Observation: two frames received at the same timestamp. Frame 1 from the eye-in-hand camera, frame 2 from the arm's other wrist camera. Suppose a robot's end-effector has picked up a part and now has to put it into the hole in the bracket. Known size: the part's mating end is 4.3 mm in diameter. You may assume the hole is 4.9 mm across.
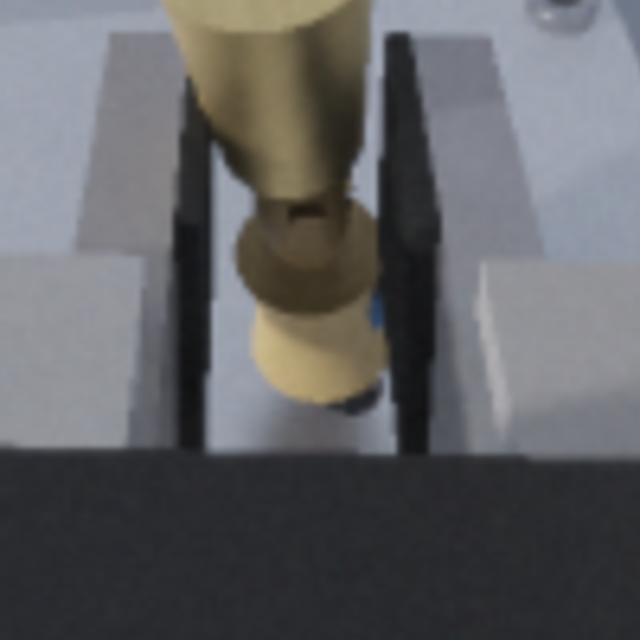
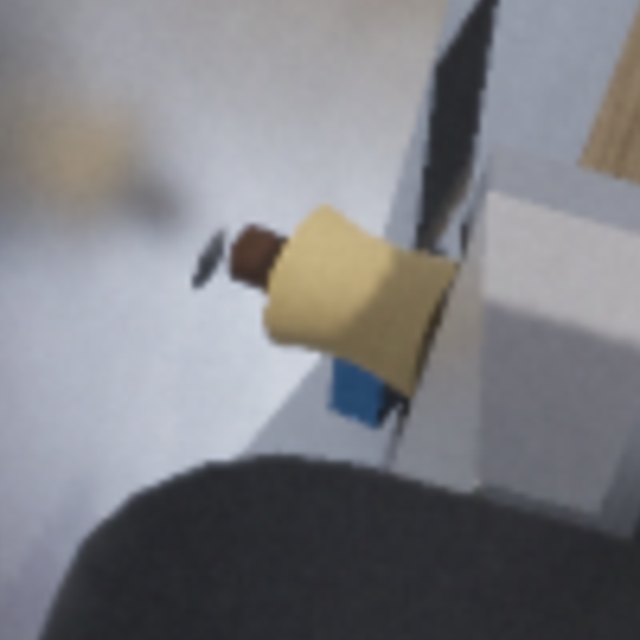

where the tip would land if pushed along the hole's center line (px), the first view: (327, 390)
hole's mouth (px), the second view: (210, 259)
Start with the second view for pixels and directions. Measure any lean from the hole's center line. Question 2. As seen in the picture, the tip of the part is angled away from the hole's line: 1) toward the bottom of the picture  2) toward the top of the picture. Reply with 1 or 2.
1
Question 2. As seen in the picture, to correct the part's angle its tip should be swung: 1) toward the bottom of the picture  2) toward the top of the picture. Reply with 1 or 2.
2
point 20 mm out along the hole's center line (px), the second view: (459, 375)
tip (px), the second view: (241, 251)
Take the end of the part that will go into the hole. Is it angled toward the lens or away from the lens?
Away from the lens
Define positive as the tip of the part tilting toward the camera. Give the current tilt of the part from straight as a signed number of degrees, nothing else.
-9
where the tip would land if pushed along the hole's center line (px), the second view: (215, 238)
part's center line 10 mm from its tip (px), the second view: (363, 299)
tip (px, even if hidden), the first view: (328, 372)
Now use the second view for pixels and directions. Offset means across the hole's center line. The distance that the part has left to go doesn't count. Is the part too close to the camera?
Yes.
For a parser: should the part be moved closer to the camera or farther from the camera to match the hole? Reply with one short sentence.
It should be moved farther from the camera.
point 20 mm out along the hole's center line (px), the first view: (363, 216)
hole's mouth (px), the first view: (351, 387)
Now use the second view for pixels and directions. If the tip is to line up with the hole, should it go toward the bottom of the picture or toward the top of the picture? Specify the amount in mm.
down, 1.5 mm
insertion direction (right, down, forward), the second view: [-0.90, -0.39, 0.20]
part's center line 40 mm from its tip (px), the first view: (276, 38)
